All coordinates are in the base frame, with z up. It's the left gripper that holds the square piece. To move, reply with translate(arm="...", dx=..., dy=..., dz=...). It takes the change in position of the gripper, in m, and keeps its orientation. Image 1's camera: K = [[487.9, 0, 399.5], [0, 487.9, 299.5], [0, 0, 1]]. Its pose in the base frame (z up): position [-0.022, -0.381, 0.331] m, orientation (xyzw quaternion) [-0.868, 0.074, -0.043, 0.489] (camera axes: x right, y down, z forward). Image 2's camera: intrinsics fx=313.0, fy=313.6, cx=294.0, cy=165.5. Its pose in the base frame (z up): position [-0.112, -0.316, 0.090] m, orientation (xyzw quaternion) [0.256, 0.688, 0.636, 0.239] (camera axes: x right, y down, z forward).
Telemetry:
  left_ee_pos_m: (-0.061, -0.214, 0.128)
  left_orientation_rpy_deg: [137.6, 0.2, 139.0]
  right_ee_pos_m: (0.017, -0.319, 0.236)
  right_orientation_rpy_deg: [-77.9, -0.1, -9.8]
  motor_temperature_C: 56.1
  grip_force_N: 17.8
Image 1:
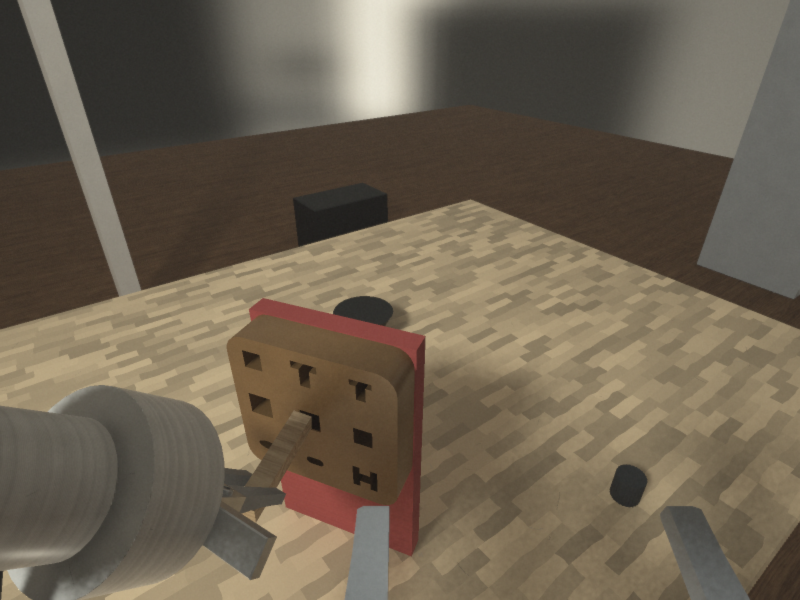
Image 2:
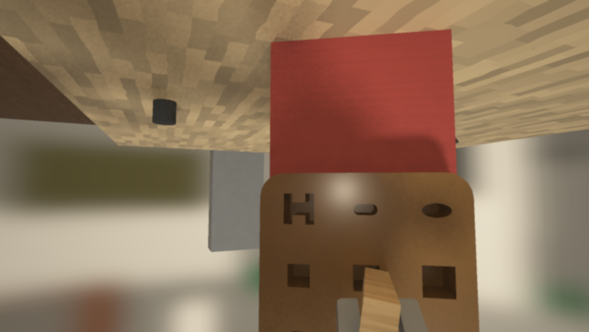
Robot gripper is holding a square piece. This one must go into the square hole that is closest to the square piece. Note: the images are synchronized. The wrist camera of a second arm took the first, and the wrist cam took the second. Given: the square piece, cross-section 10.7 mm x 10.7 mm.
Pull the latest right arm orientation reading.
[-77.9, -0.1, -9.8]

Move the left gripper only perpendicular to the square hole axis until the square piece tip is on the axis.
translate(arm="left", dx=0.003, dy=-0.002, dz=-0.001)
